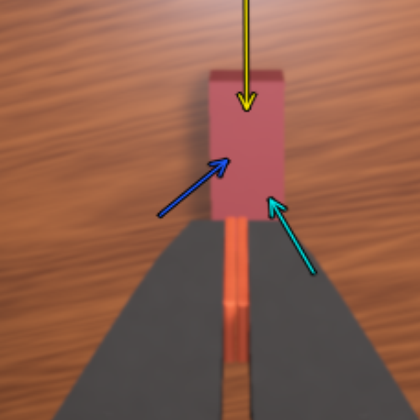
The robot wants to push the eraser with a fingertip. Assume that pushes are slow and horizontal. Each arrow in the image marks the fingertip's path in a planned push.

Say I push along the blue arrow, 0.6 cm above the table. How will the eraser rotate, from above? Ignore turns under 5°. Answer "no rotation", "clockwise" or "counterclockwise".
no rotation
